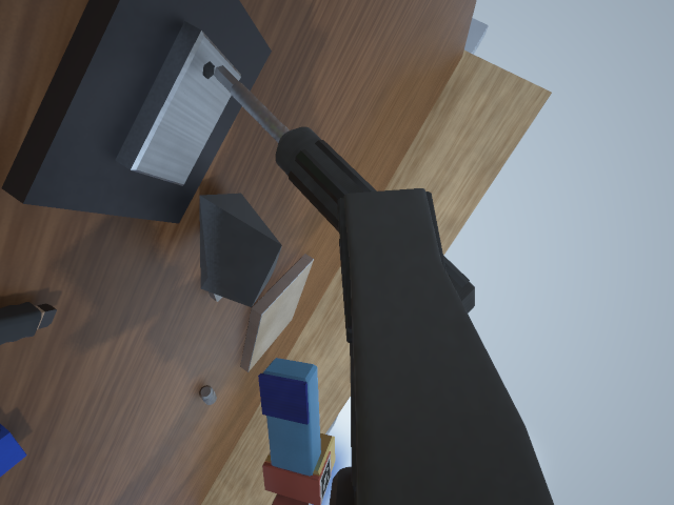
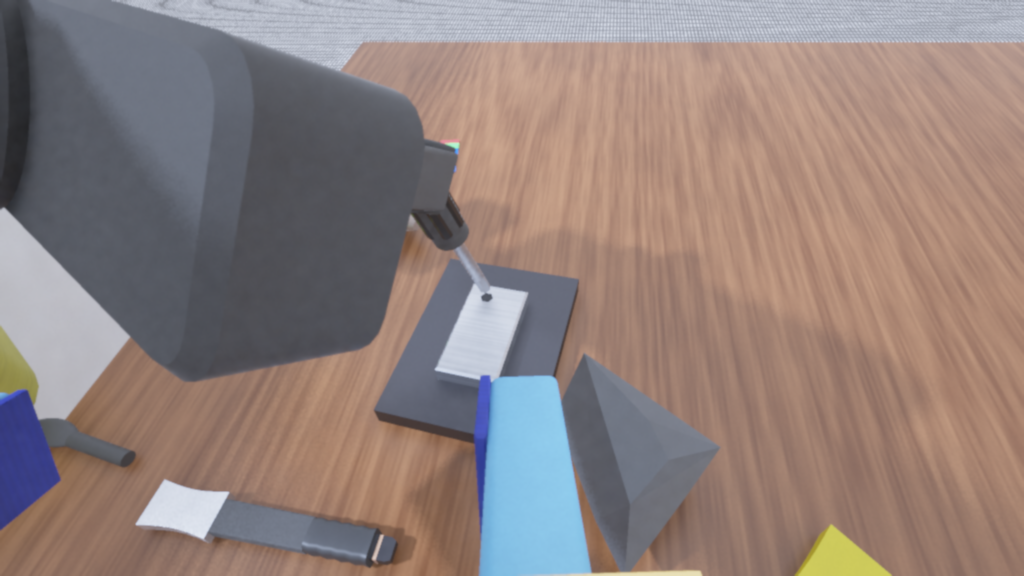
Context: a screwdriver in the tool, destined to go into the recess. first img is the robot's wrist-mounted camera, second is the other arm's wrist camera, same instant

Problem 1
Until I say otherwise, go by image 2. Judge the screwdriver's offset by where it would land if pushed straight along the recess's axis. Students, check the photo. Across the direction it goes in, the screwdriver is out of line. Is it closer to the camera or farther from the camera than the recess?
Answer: Farther

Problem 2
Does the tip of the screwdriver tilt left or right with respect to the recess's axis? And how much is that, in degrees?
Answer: Right, 14 deg

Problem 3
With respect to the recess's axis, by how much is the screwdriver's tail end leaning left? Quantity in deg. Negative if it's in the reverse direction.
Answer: 14

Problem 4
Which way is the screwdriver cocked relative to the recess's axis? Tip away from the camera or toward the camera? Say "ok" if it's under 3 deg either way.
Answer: Away

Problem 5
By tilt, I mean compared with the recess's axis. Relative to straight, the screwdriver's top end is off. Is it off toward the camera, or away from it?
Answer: toward
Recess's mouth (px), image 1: (208, 70)
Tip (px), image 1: (220, 72)
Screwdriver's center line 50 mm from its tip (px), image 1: (317, 171)
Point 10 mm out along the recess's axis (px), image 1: (233, 84)
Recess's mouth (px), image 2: (486, 297)
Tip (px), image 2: (485, 288)
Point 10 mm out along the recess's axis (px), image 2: (484, 281)
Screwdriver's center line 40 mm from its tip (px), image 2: (450, 234)
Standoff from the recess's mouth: 4 mm
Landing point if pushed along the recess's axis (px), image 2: (486, 295)
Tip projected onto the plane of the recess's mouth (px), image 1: (209, 66)
